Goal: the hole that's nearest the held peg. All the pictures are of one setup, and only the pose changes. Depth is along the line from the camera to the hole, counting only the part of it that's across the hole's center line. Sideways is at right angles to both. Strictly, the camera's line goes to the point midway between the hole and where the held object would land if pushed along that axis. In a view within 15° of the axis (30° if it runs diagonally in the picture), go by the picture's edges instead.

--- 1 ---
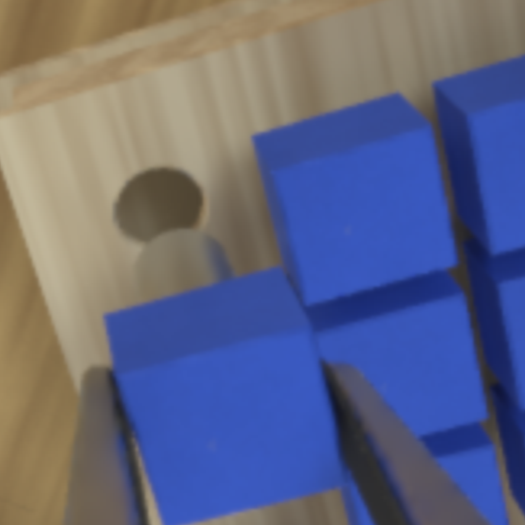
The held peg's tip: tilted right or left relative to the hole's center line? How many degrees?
0°
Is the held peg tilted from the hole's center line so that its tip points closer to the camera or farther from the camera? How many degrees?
0°
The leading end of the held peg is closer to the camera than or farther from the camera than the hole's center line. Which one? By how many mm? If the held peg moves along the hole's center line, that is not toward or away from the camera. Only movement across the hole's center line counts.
0 mm
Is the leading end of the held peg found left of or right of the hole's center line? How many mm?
0 mm
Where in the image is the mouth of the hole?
(160, 210)
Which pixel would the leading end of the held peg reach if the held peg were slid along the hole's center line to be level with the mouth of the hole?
(161, 210)
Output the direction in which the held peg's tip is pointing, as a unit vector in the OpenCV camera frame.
[0.05, -0.41, 0.91]

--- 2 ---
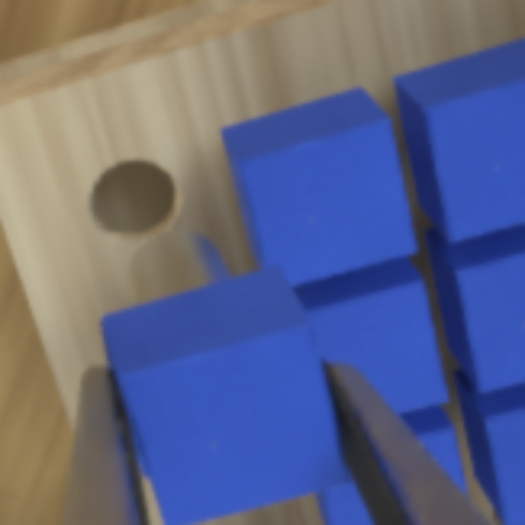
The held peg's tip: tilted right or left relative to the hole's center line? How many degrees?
left, 1°
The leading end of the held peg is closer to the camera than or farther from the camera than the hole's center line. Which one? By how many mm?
0 mm
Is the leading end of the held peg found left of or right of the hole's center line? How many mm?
right, 2 mm
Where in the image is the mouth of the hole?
(134, 202)
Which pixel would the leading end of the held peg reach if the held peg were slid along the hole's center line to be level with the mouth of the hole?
(150, 194)
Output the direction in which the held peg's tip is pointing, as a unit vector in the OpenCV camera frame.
[0.02, -0.40, 0.92]

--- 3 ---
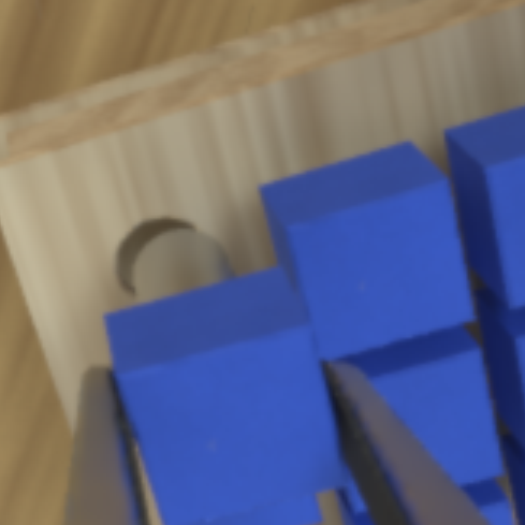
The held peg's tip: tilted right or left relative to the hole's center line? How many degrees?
right, 2°
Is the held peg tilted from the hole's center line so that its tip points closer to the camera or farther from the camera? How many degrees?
farther, 1°
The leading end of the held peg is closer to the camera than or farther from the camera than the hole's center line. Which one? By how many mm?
closer, 4 mm
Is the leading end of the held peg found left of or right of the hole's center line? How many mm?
right, 2 mm
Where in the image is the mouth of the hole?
(163, 261)
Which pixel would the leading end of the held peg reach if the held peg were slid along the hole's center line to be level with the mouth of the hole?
(165, 234)
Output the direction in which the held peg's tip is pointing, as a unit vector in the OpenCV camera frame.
[0.05, -0.41, 0.91]

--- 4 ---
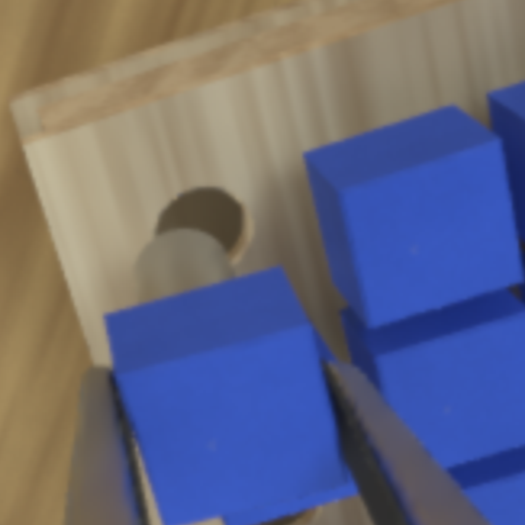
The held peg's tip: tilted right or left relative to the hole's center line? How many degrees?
right, 4°
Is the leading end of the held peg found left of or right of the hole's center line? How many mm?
left, 5 mm
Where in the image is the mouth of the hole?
(202, 232)
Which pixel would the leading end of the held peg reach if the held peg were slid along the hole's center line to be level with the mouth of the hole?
(162, 234)
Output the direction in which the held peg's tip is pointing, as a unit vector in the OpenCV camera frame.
[0.05, -0.41, 0.91]

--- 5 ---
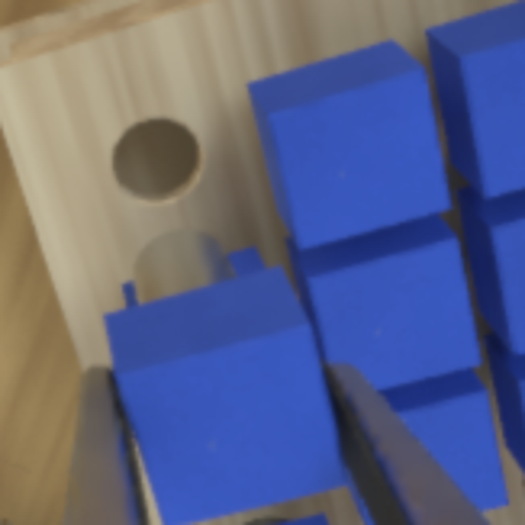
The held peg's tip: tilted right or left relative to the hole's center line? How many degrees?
0°
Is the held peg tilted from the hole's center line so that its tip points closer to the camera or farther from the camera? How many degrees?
0°
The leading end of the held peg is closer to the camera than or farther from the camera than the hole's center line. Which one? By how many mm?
farther, 5 mm
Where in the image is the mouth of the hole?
(157, 161)
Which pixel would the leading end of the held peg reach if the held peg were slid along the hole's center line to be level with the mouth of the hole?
(157, 199)
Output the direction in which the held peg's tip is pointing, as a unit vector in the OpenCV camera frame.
[0.05, -0.41, 0.91]

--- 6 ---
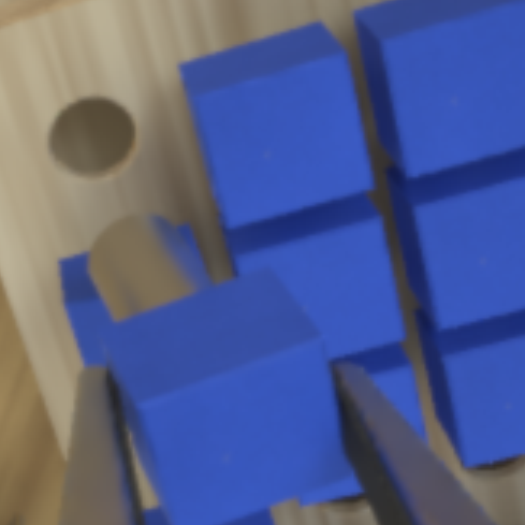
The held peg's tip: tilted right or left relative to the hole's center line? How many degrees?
left, 10°
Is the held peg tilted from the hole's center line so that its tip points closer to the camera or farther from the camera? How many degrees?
closer, 7°
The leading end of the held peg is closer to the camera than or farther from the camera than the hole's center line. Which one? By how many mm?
farther, 4 mm
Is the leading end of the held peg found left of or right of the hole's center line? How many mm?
right, 2 mm
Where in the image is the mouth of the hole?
(93, 140)
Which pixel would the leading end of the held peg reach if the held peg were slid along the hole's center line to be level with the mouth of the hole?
(112, 165)
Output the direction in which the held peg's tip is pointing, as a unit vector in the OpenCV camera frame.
[-0.16, -0.49, 0.86]

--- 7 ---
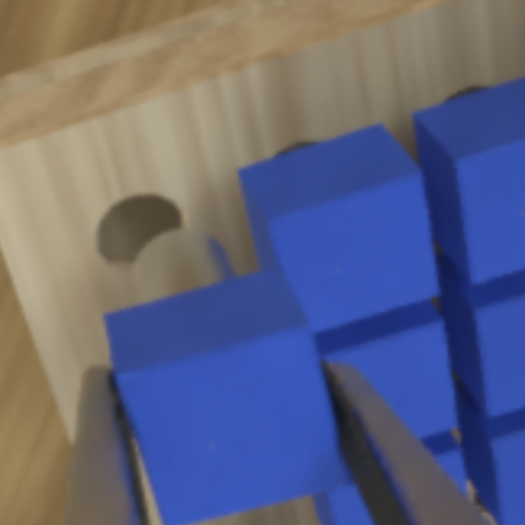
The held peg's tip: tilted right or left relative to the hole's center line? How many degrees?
right, 3°
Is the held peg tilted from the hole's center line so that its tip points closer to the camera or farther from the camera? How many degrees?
farther, 10°
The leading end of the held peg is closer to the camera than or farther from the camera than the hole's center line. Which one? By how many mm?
closer, 5 mm
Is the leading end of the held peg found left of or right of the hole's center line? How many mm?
right, 3 mm
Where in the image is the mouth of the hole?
(141, 234)
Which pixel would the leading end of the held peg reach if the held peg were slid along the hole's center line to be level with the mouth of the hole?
(148, 198)
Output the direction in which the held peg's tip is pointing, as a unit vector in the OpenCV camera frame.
[0.05, -0.41, 0.91]

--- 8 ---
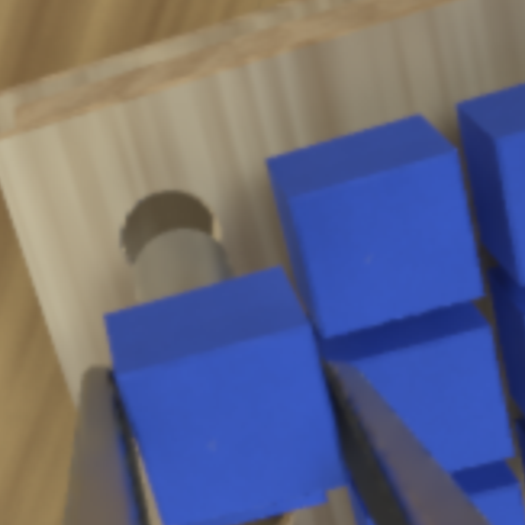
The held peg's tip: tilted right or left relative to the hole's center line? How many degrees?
0°
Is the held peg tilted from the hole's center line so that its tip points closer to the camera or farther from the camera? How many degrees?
0°
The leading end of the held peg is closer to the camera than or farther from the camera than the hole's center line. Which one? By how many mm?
0 mm
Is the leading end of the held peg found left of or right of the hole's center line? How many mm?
0 mm
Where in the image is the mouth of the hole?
(169, 236)
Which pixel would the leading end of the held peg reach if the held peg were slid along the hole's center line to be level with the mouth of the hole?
(169, 236)
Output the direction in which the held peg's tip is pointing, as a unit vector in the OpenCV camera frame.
[0.05, -0.41, 0.91]
